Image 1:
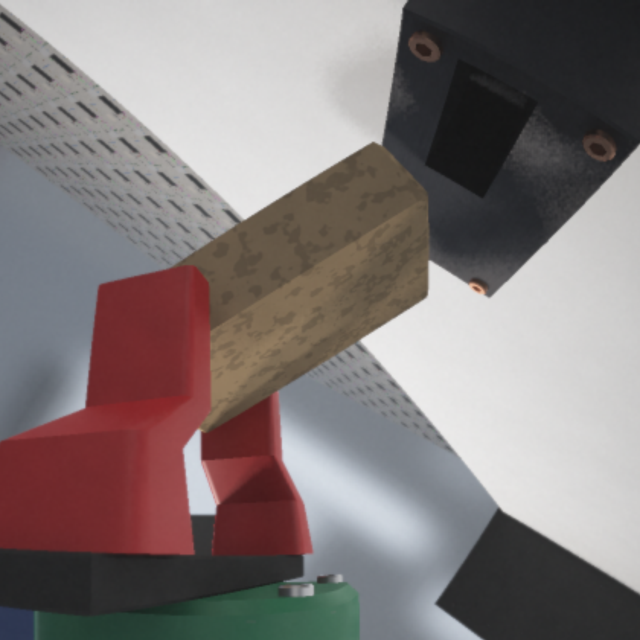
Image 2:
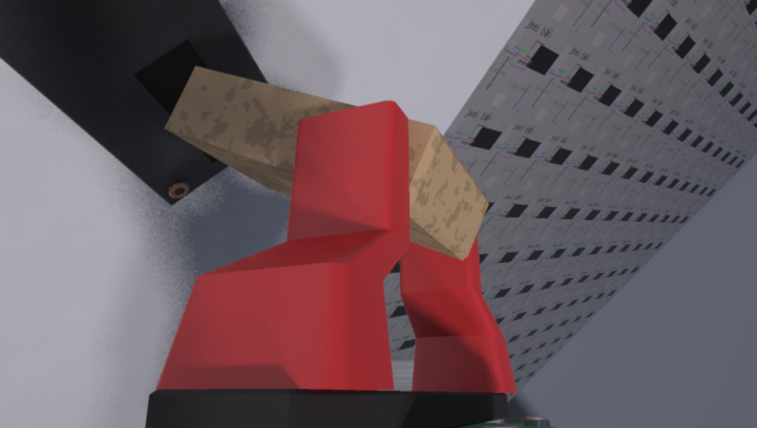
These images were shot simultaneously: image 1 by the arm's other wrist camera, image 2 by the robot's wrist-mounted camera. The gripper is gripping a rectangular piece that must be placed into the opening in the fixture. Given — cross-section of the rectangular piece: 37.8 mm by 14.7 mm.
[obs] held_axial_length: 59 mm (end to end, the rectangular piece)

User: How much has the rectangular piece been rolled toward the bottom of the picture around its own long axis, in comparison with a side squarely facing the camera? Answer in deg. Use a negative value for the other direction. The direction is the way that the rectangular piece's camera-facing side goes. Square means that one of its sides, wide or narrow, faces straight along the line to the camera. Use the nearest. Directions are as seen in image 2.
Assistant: -12
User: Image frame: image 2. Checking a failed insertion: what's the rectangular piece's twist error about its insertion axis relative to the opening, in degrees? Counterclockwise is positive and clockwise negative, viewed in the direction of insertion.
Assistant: 14°
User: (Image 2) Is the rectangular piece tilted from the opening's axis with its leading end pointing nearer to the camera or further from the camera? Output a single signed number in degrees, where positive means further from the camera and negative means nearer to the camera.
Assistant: 6
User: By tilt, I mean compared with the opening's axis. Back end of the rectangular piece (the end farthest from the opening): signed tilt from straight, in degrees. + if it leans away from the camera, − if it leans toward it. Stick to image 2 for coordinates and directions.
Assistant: -6°
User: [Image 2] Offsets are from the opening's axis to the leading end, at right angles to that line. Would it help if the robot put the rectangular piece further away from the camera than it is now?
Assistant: Yes
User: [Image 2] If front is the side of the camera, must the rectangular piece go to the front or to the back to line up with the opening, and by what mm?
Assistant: To the back, 6.5 mm.
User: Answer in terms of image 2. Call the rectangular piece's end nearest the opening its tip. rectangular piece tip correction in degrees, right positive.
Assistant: 26
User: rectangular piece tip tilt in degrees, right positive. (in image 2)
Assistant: -26
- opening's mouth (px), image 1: [473, 137]
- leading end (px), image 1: [410, 224]
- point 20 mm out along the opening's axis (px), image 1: [432, 212]
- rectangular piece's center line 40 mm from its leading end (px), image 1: [237, 332]
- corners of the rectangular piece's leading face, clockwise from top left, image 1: [383, 146], [427, 192], [428, 288], [397, 247]
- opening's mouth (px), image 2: [201, 107]
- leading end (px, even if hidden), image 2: [233, 133]
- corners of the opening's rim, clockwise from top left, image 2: [133, 74], [187, 38], [255, 133], [212, 163]
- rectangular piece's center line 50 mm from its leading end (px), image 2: [413, 191]
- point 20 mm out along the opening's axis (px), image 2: [232, 152]
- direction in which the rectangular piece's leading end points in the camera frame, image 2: [-0.83, -0.30, 0.47]
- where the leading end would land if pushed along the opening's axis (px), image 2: [198, 85]
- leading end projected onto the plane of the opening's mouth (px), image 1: [454, 146]
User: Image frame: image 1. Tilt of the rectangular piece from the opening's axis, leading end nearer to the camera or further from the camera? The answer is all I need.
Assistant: nearer
